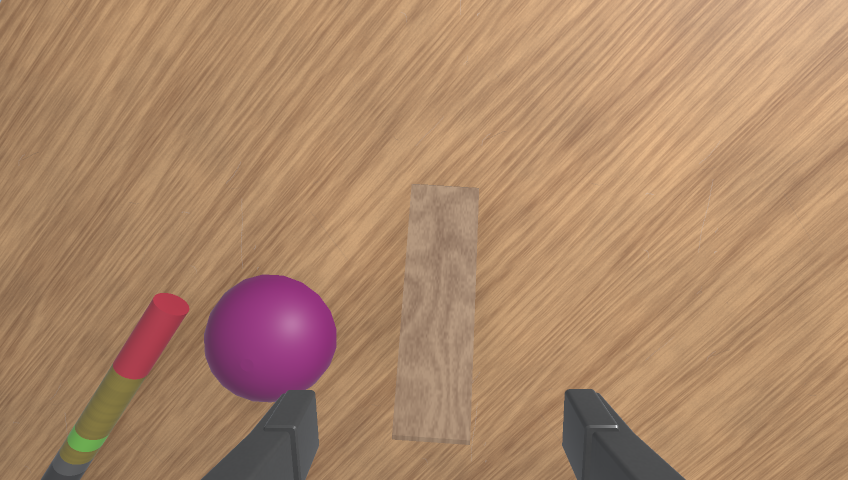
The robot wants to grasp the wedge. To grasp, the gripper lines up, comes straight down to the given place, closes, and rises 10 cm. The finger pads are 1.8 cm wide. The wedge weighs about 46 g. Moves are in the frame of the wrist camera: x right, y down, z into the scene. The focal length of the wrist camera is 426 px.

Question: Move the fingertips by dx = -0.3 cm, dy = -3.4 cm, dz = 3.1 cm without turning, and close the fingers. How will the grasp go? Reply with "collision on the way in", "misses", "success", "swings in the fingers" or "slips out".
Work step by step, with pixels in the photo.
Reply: Open fingertips: [330, 298] and [529, 297]
Their height above the table: 3.9 cm
Way in: clear.
Between the pads: nothing. They close 1.2 cm short of it.
Answer: misses
